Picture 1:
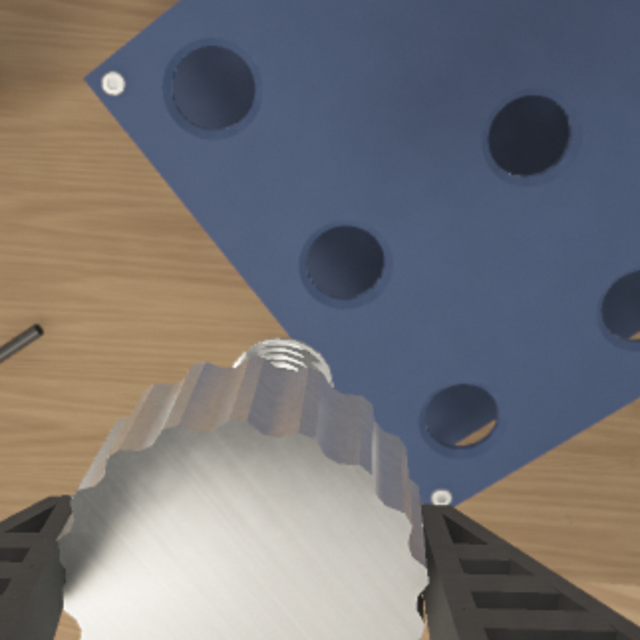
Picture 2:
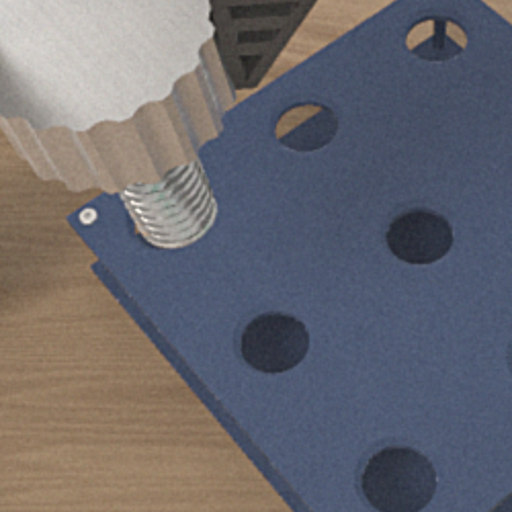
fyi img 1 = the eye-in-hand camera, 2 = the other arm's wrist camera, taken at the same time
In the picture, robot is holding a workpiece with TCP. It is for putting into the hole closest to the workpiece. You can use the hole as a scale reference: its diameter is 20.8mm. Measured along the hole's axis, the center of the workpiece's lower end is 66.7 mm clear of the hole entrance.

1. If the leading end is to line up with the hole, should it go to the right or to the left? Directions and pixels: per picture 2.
right
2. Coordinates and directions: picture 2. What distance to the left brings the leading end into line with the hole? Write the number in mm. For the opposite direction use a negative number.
-15
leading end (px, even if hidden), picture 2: [177, 215]
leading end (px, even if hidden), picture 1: [282, 383]
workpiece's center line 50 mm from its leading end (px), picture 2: [109, 68]
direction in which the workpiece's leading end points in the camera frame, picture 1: [0.10, -0.32, 0.94]
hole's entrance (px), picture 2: [273, 338]
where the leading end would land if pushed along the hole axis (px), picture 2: [221, 344]
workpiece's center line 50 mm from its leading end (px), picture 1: [248, 540]
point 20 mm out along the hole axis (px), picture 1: [350, 292]
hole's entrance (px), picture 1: [345, 265]
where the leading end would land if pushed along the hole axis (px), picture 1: [286, 268]
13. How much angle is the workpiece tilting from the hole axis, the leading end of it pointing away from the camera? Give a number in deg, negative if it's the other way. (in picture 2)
-2
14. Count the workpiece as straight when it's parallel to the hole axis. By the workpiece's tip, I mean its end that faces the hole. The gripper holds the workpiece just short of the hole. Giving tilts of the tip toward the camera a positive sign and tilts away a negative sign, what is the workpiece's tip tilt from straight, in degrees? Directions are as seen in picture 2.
+2°
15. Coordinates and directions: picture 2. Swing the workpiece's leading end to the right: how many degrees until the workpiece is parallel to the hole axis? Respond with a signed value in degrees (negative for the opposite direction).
-4
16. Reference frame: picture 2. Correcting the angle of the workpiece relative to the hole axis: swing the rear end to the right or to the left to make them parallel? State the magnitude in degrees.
right, 4 degrees
